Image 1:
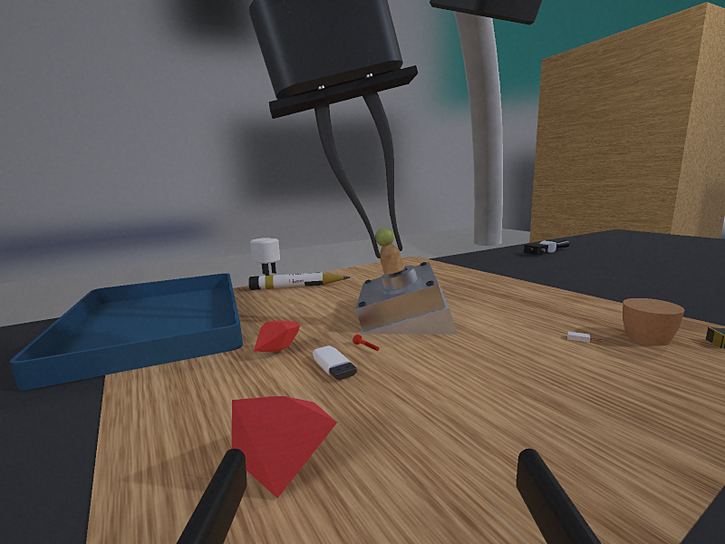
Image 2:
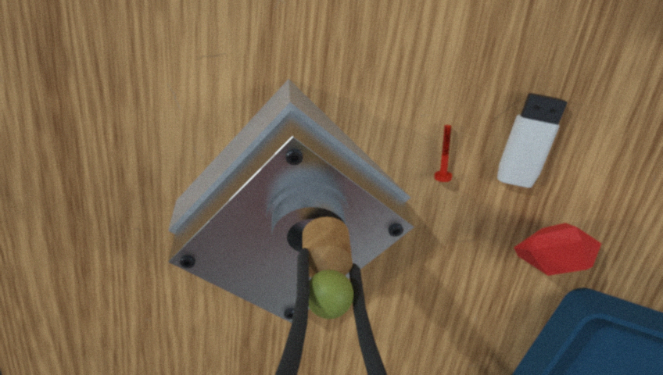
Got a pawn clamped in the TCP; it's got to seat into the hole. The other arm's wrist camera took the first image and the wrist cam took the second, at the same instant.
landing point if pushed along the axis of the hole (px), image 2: [324, 228]
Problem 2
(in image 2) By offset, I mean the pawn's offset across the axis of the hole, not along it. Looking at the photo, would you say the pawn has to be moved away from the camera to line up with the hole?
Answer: Yes
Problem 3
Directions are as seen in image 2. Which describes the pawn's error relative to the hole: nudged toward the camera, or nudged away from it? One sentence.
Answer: It's nudged toward the camera.
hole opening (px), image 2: [309, 236]
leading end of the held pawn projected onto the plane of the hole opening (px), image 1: [395, 274]
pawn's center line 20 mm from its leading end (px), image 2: [328, 275]
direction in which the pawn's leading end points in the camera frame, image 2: [-0.05, -0.58, 0.81]
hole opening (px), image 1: [397, 271]
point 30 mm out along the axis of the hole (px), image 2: [316, 302]
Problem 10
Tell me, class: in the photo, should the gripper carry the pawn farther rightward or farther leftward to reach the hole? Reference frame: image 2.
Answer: It should carry it farther leftward.
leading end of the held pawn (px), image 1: [394, 271]
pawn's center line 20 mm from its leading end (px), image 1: [387, 246]
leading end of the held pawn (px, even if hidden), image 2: [325, 234]
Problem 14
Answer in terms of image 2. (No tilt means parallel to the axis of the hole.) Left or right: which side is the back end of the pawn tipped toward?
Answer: Left
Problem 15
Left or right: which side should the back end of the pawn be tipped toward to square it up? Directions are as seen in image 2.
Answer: Right
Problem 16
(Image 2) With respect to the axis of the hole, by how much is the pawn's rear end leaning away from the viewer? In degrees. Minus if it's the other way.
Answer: -1
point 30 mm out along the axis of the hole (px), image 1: [385, 236]
